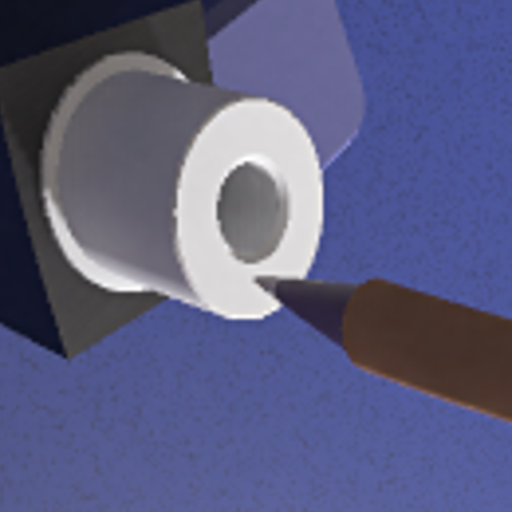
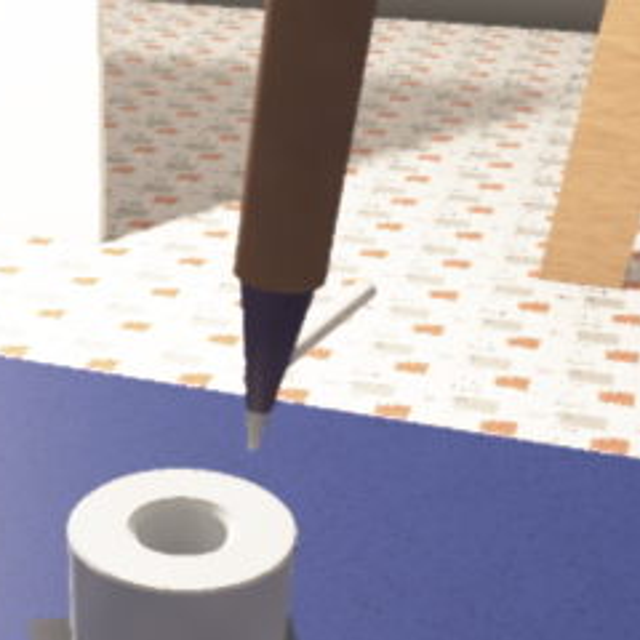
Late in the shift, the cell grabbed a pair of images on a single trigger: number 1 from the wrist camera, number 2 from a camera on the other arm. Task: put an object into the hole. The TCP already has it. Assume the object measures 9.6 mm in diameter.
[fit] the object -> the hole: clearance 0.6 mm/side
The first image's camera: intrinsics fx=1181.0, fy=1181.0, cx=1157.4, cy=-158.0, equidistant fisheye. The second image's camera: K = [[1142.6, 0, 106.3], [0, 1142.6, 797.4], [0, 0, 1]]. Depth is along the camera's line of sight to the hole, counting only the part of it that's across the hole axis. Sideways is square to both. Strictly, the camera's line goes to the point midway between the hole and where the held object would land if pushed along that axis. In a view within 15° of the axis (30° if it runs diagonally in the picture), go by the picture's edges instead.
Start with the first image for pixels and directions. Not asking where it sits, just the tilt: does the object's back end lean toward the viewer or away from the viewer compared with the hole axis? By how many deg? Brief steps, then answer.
Leading end at [256, 279]
30 mm back along its center line: [458, 353]
If it were straight, that would be at [468, 338]
The difference has a component of 7.4 px toward the viewer
At about 5.8 px/mm, that's 7.4 / 5.8 = 1.3 mm
Its back end leans asin(1.3 / 30) = 2° that way, so its leading end points away from the viewer
Answer: 2° toward

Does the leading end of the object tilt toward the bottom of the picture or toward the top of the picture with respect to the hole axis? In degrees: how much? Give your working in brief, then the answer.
Leading end at [256, 279]
30 mm back along its center line: [458, 353]
If it were straight, that would be at [468, 338]
The difference has a component of 16.4 px toward the bottom of the picture
At about 10.2 px/mm, that's 16.4 / 10.2 = 1.6 mm
Its back end leans asin(1.6 / 30) = 3° that way, so its leading end points toward the top of the picture
Answer: 3° up

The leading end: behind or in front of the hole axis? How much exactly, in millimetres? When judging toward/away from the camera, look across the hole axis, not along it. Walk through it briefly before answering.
The first image: leading end at [256, 279], hole at [253, 209]
The second image: leading end at [252, 448], hole at [182, 525]
Let g be the gap along the axis, d the offset away from the first image's camera, and s the offset downward in the first image
s ≈ 7.6 mm
In the first image it looks 1.5 mm out along the axis: 0.7 g + 0.71 d - 0.03 s = 1.5
In the second image it looks 7.5 mm across the axis (right is positive): -0.91 d + 0.42 s = 7.5
Solving: g = 7.3 mm, d = -4.7 mm
Answer: 4.7 mm in front

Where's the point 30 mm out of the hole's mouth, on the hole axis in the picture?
[449, 258]

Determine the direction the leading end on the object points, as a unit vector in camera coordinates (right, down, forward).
[-0.99, -0.05, 0.12]

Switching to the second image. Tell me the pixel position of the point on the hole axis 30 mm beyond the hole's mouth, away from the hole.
[195, 248]

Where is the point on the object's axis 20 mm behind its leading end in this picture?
[281, 260]

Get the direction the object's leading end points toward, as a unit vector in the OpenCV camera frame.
[-0.06, 0.73, 0.69]

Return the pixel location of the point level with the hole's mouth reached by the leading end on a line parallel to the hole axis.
[247, 505]

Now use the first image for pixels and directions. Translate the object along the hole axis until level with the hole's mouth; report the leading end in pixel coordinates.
[215, 265]
